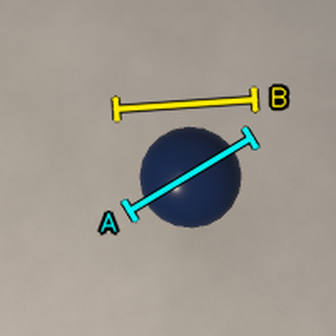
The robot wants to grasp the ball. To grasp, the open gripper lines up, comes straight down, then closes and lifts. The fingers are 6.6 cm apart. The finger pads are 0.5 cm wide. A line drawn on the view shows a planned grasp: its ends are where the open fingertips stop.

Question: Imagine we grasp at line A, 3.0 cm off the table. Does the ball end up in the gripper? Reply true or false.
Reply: true
